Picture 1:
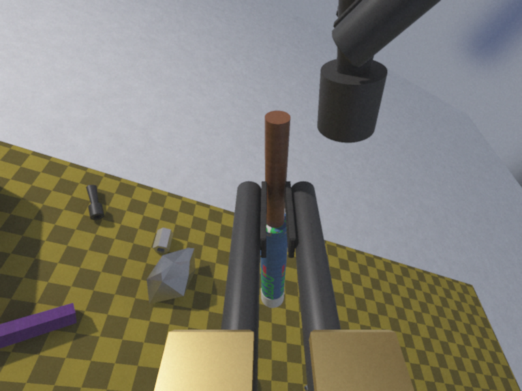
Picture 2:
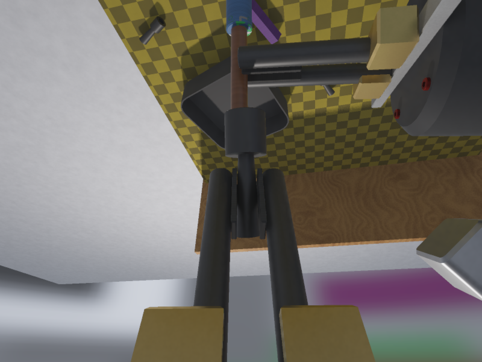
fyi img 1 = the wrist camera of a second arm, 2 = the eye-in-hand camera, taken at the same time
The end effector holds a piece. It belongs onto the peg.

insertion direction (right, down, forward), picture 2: [-0.01, -0.99, 0.13]
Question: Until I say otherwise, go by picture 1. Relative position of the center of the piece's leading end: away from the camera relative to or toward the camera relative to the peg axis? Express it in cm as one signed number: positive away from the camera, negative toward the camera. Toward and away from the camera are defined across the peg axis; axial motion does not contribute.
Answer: -0.4
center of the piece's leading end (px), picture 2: (244, 113)
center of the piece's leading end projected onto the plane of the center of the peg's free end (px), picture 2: (244, 111)
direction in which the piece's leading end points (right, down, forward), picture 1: [0.07, 0.71, 0.71]
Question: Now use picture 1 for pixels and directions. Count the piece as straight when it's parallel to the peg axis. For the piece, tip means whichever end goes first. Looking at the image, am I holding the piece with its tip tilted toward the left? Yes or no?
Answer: No
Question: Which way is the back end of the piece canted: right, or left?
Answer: It's canted left.
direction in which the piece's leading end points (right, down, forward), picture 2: [-0.03, -1.00, 0.06]
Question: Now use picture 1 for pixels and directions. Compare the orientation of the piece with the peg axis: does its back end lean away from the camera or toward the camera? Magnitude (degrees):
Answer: toward, 1°
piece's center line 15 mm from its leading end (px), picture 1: (351, 80)
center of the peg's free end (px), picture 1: (277, 117)
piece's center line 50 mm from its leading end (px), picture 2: (248, 231)
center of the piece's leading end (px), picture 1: (345, 126)
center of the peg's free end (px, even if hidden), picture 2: (239, 127)
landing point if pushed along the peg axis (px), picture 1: (345, 128)
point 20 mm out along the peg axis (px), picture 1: (279, 54)
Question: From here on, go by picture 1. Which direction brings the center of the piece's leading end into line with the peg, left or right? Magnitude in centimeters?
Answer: left, 2.2 cm
